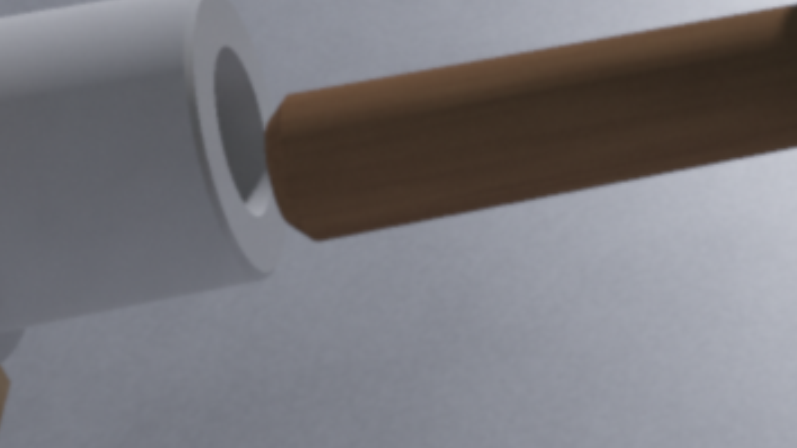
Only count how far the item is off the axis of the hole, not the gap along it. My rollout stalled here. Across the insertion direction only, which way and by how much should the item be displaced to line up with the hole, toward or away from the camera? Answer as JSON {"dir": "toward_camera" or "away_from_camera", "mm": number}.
{"dir": "away_from_camera", "mm": 10.8}

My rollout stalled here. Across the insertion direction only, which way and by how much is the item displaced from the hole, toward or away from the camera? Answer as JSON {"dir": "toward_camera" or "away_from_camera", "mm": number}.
{"dir": "toward_camera", "mm": 10.8}

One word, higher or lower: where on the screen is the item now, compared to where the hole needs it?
lower

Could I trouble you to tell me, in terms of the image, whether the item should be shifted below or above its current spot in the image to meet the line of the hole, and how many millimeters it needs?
Above, 2.8 mm

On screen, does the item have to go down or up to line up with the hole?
Up
